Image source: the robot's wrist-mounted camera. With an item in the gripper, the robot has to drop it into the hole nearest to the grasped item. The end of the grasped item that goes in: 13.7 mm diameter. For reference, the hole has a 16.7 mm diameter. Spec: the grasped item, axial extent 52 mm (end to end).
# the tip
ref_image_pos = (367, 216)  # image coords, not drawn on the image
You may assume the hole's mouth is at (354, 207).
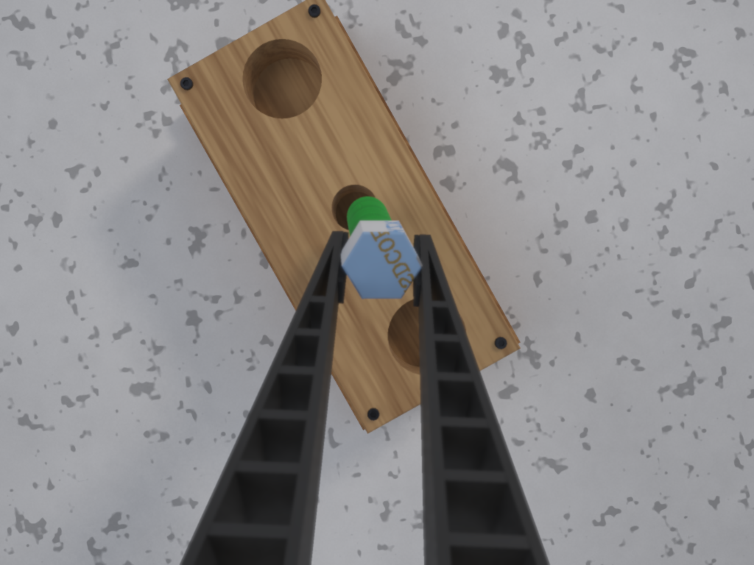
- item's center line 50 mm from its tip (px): (382, 264)
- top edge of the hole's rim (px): (354, 184)
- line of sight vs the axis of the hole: 6.9 degrees
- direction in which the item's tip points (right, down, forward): [-0.09, -0.35, 0.93]
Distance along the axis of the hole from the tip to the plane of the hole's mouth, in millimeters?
Unclear from nearly end-on: probably 0 to 19 mm. A look from the side would settle it.
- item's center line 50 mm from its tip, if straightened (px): (363, 196)
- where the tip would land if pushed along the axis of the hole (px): (368, 220)
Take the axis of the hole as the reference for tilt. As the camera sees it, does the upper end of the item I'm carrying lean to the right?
Yes
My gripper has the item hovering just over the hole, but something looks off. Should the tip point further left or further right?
Further right.
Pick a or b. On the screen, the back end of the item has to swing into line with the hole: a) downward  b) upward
b
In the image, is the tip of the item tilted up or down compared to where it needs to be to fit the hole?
up
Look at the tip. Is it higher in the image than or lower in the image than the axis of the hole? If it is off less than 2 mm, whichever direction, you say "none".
lower
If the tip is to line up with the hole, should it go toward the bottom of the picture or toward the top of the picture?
up
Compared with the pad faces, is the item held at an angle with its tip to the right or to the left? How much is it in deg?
left, 6.2 degrees
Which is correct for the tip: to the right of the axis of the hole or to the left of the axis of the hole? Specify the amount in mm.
right, 4.9 mm
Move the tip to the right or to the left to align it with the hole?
left
